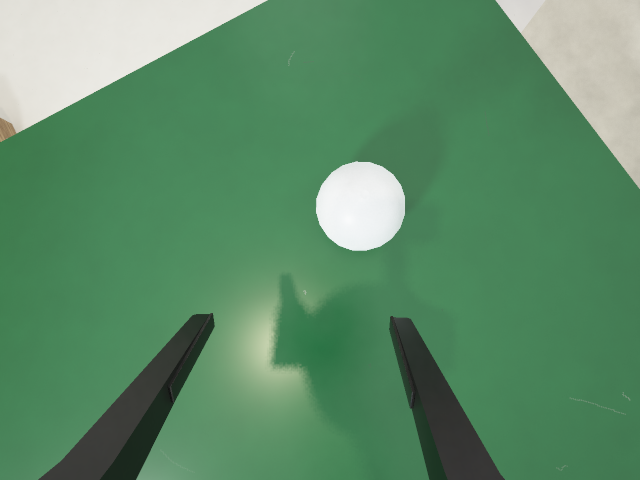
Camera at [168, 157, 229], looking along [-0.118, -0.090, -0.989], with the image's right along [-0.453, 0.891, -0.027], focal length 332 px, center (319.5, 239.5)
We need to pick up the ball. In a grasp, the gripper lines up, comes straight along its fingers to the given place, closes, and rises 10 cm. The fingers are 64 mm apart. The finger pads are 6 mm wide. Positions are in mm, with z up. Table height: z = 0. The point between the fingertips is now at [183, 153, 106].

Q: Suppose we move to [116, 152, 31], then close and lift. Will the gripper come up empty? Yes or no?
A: No
